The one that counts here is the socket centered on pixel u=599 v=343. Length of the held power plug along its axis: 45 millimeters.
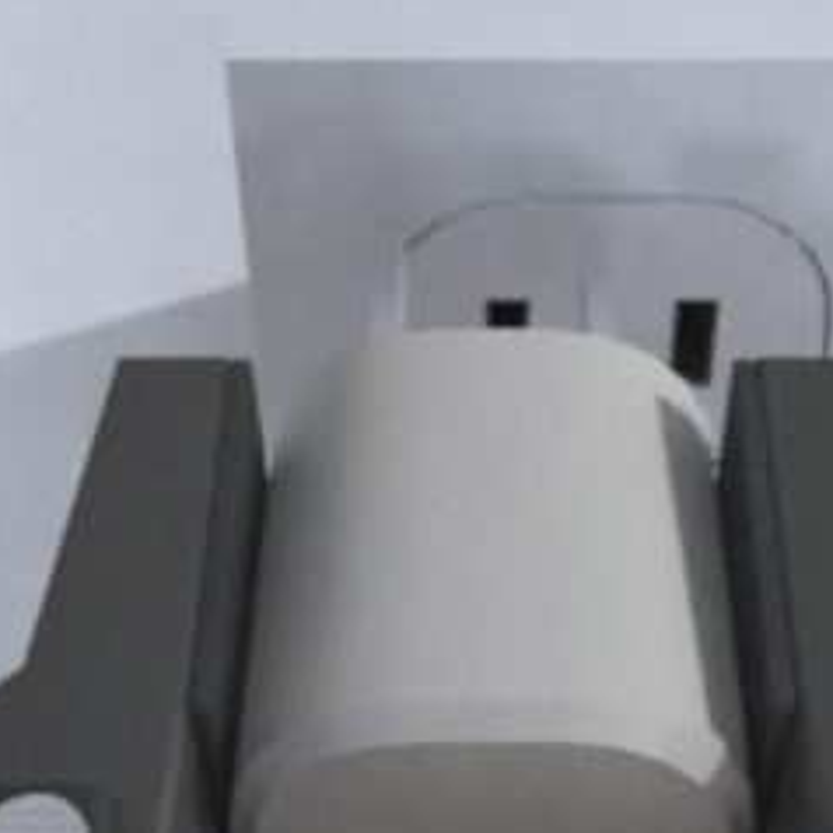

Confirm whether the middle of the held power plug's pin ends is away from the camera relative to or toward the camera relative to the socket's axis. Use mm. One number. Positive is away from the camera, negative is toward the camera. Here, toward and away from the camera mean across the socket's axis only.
-10
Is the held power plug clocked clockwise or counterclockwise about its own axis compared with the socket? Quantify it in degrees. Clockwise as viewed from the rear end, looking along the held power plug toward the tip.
0°
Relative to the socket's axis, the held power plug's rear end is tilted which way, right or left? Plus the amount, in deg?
0°
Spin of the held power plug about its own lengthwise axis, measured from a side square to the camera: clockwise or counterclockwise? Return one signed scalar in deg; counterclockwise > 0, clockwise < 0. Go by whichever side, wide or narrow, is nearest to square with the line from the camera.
0
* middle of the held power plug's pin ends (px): (492, 258)
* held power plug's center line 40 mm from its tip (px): (492, 771)
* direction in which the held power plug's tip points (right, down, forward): [0.00, -0.70, 0.71]
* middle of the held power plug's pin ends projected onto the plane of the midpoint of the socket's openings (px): (492, 230)
